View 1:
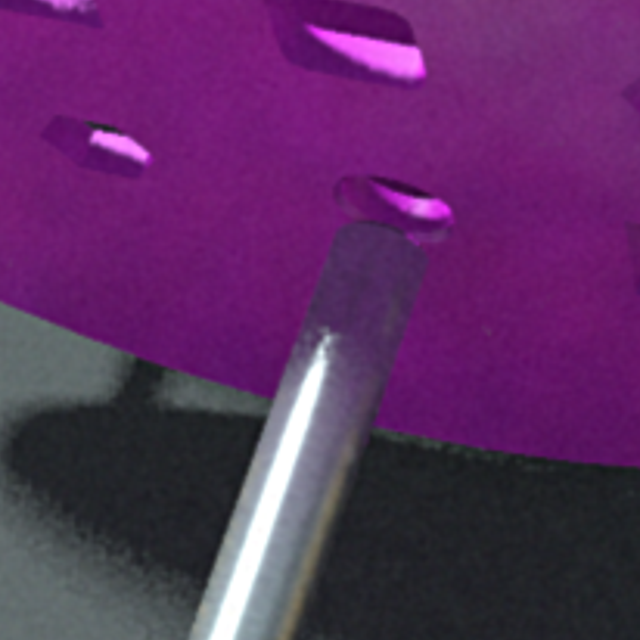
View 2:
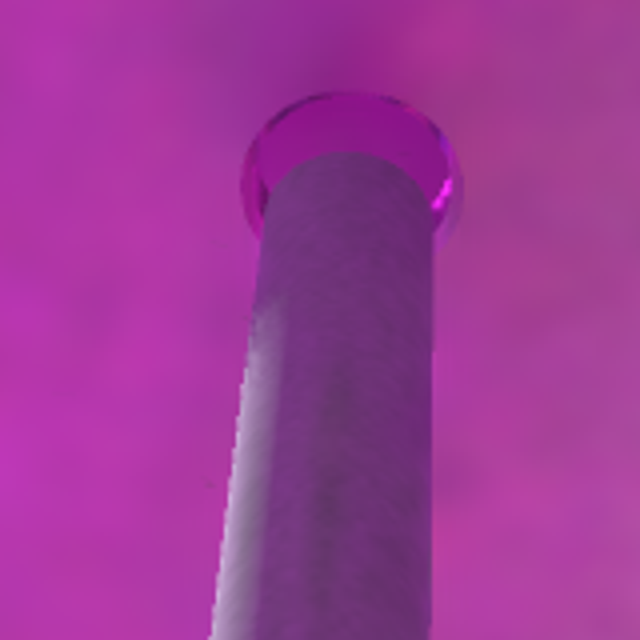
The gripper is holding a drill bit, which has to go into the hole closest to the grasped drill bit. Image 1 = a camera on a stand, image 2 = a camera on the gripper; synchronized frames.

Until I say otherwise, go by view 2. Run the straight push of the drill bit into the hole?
Yes. It's lined up and straight, so push it straight in.
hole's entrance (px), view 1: (394, 209)
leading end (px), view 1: (384, 240)
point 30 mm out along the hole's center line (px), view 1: (277, 546)
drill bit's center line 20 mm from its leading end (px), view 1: (306, 462)
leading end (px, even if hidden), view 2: (349, 218)
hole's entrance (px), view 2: (351, 189)
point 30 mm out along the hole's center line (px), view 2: (326, 573)
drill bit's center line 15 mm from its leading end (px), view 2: (337, 395)
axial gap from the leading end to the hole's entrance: 0.29 cm
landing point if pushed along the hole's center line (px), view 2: (351, 188)
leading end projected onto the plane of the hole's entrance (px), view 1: (395, 209)
